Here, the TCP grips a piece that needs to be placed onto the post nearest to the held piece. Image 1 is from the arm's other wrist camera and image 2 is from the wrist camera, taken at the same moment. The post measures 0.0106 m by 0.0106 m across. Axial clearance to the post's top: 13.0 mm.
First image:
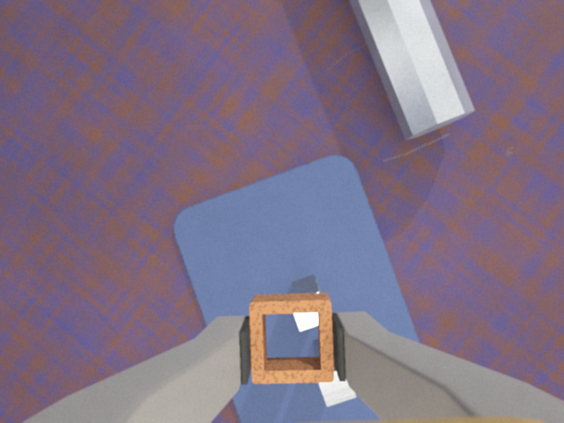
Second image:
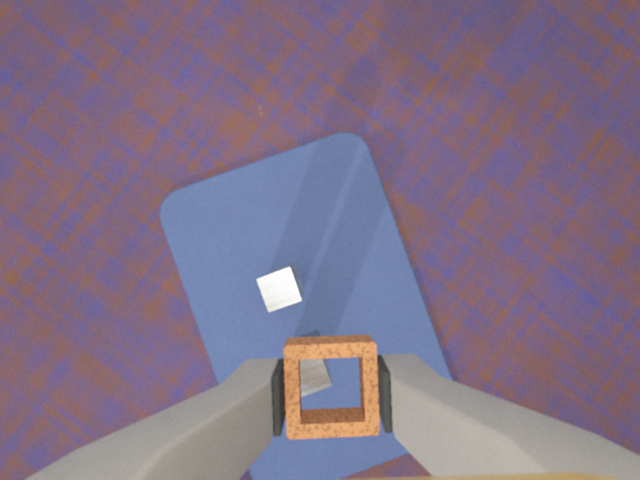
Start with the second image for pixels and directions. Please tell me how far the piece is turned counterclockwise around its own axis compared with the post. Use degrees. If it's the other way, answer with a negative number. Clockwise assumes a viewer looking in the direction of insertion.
-17.6
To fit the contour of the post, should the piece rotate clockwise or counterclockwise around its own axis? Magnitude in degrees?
17.6 degrees counterclockwise
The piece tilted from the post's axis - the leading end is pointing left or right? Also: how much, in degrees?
0.0 degrees
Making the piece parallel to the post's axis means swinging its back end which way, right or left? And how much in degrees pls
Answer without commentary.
0.0 degrees
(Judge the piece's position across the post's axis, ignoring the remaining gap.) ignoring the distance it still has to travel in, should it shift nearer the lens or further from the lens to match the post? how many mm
further from the lens, 2.4 mm
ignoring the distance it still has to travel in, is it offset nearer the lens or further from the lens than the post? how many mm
nearer the lens, 2.4 mm
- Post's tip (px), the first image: [309, 311]
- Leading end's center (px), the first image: [292, 331]
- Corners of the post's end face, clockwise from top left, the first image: [289, 302], [318, 292], [329, 321], [300, 331]
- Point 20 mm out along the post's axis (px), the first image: [311, 329]
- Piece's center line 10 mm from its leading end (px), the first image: [291, 341]
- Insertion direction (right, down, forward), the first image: [0.05, 0.00, 1.00]
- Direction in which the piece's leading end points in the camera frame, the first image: [0.05, 0.00, 1.00]
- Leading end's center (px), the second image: [330, 378]
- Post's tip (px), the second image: [309, 375]
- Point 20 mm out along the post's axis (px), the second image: [309, 397]
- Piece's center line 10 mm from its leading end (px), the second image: [331, 390]
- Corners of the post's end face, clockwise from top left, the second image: [287, 364], [320, 352], [331, 385], [299, 397]
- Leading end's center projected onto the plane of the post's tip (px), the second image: [328, 365]
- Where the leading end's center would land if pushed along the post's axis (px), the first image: [292, 319]
